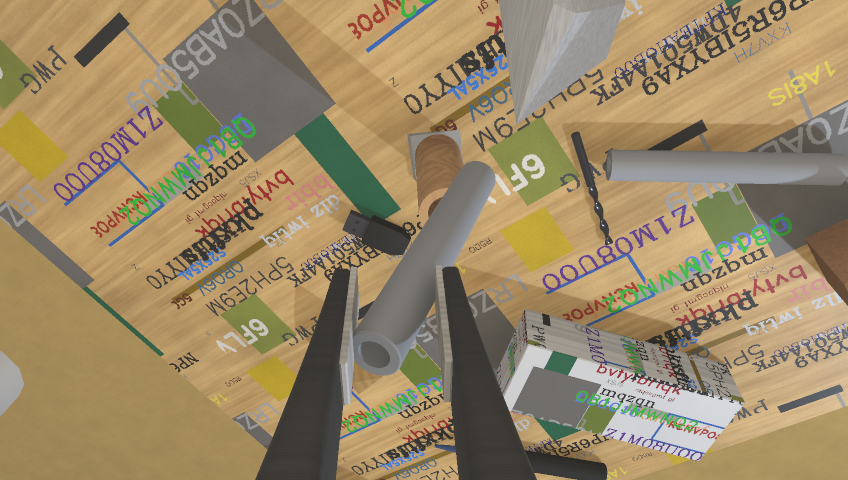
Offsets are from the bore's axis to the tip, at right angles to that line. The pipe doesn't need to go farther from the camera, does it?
Yes, it does.
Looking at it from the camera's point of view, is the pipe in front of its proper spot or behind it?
front
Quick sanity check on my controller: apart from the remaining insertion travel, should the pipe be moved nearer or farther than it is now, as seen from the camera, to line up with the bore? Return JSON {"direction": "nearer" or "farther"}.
{"direction": "farther"}
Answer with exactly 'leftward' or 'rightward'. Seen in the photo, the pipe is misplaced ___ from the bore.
rightward
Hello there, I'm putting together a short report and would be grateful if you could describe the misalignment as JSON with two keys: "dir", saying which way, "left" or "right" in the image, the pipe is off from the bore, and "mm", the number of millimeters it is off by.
{"dir": "right", "mm": 15}
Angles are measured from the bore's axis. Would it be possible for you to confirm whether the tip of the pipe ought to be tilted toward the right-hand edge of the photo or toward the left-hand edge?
It ought to be tilted toward the left-hand edge.
